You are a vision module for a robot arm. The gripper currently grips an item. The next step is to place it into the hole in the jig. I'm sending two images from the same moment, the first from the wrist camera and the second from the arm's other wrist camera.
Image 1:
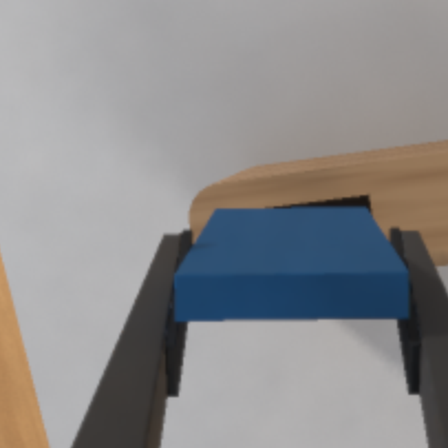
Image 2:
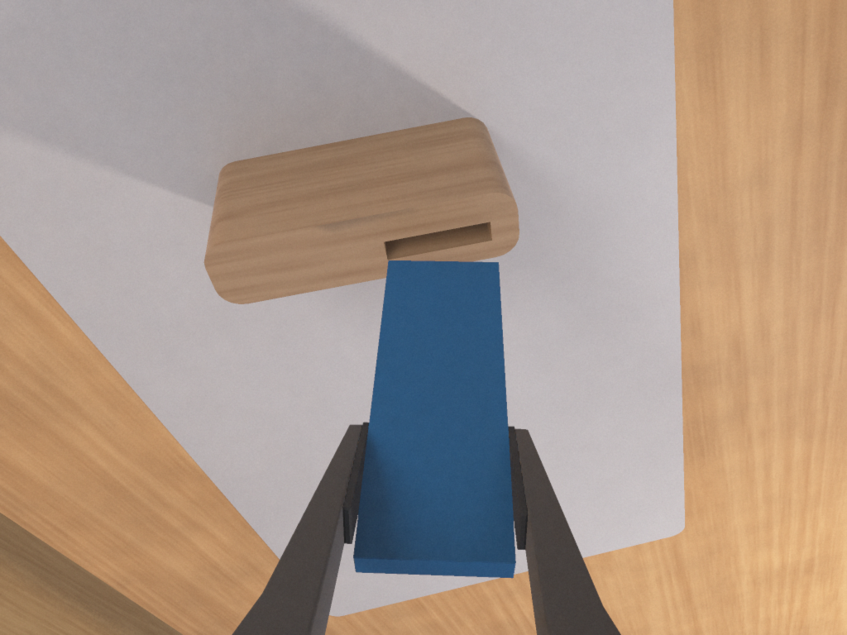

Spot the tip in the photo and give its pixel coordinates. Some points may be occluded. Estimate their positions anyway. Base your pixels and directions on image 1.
[291, 222]

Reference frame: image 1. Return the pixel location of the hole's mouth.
[298, 219]

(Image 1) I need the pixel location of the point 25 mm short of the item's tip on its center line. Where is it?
[291, 237]

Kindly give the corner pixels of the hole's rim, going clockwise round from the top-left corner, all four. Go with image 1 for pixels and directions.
[225, 213], [369, 194], [374, 226], [229, 244]

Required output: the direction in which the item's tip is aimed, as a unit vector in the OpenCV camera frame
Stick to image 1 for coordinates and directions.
[0.01, 0.04, 1.00]

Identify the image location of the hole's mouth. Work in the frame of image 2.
[438, 241]

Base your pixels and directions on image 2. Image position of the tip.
[443, 269]

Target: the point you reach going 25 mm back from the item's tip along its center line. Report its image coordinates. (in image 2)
[441, 329]

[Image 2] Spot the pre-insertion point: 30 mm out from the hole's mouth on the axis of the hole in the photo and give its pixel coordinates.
[453, 306]

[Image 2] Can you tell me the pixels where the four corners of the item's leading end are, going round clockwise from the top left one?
[388, 259], [498, 261], [497, 278], [389, 276]

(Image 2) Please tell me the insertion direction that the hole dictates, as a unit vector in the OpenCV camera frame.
[-0.11, -0.67, 0.73]

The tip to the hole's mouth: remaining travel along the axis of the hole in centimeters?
1.24 cm

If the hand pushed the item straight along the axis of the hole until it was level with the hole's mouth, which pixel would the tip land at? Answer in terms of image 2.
[437, 243]

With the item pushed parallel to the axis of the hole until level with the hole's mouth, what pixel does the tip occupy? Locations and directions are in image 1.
[299, 215]

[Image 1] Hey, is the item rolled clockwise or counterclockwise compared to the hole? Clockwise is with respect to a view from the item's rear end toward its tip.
Clockwise

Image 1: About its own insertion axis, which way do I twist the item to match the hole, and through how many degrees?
Counterclockwise, through 7 degrees.

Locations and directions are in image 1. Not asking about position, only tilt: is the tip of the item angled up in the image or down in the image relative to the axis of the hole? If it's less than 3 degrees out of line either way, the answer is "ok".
ok

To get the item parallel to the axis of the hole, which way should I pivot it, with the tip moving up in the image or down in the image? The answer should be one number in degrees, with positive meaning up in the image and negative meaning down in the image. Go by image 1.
+1

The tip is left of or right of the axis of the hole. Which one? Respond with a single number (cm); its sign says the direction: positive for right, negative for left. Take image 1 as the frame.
+0.02

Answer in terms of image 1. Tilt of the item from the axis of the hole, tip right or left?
Left

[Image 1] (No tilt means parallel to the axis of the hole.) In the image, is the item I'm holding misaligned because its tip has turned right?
No

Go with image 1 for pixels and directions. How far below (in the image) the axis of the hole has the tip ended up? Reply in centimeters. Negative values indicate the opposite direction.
-0.09
